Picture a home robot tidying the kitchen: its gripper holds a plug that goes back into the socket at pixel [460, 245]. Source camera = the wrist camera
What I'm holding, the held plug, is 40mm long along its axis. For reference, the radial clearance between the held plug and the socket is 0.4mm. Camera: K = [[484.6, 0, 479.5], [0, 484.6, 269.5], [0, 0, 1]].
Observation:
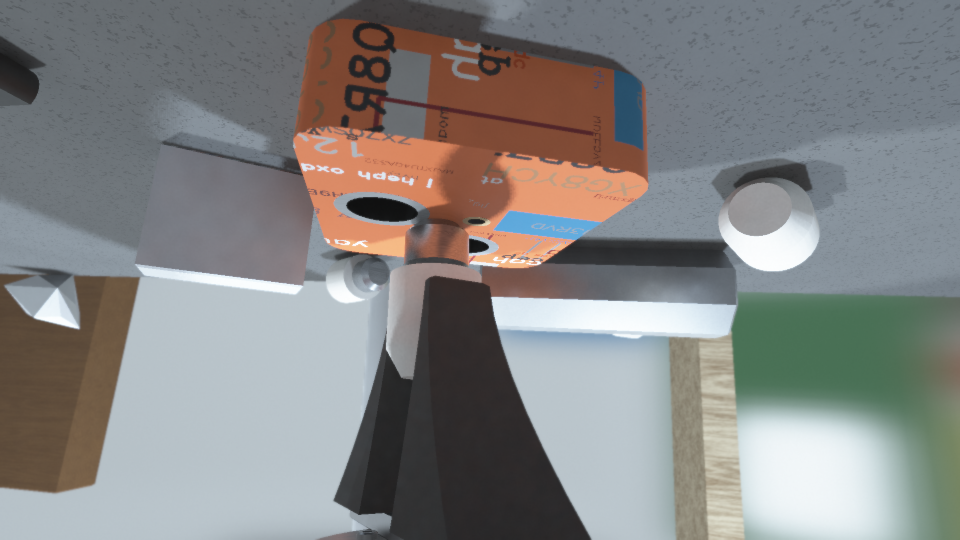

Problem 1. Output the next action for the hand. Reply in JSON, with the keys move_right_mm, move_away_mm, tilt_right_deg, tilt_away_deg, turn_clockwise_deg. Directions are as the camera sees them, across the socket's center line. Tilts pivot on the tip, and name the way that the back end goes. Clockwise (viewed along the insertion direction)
{"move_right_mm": 6.9, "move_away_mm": 18.9, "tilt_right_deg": -3, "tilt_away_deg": 4, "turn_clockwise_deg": 0}
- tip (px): (437, 227)
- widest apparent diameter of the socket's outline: 57 px
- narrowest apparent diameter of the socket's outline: 16 px
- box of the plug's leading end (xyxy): [415, 218, 459, 234]
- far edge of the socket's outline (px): (459, 252)
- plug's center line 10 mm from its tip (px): (436, 262)
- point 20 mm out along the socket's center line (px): (456, 309)
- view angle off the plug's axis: 68°

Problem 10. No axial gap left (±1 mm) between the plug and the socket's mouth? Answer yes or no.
yes
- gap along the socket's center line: 1 mm
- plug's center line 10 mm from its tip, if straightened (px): (434, 262)
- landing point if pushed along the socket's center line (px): (437, 224)
